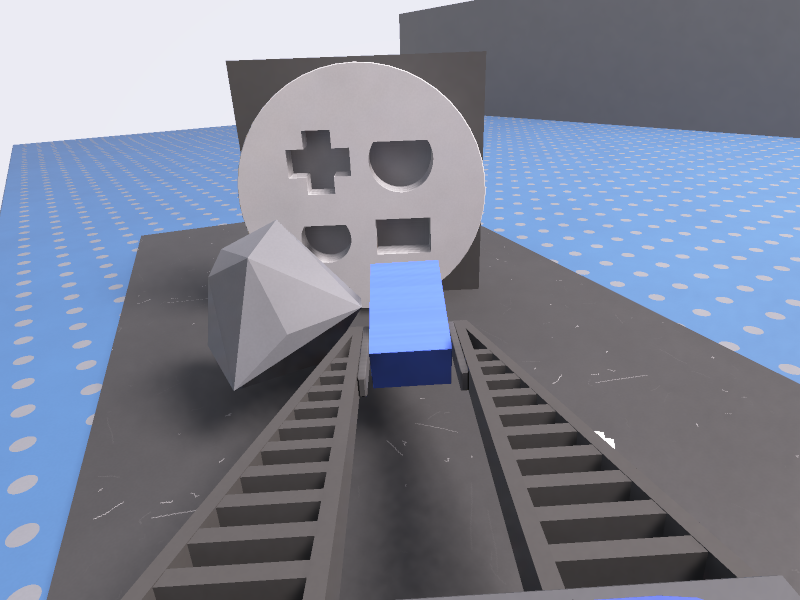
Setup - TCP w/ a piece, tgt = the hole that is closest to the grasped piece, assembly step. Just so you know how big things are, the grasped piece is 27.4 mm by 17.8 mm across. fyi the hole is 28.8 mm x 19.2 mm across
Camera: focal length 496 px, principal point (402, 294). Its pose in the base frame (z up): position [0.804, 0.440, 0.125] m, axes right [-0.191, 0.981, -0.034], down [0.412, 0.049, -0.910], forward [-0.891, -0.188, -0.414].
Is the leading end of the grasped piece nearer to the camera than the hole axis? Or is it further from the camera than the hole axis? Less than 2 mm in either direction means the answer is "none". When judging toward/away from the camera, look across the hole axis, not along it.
none
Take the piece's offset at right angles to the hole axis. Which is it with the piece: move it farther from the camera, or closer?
Move it farther from the camera, 1.0 mm.
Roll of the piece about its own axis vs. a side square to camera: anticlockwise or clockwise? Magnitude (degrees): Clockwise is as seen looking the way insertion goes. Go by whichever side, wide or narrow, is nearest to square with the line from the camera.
clockwise, 1 degree
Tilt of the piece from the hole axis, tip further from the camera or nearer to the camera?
nearer
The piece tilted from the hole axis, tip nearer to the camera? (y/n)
yes
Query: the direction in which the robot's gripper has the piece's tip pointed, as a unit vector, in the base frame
[-0.94, -0.21, 0.27]
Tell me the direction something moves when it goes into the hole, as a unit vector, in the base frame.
[-0.98, -0.22, 0.00]
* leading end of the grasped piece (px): (405, 279)
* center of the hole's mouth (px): (403, 236)
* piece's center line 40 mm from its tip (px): (410, 348)
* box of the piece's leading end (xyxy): [370, 259, 438, 297]
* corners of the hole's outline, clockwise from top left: (375, 219), (430, 217), (430, 252), (377, 254)
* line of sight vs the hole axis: 18 degrees
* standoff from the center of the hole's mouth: 60.9 mm
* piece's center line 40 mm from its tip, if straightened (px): (409, 324)
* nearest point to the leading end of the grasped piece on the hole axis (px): (407, 281)
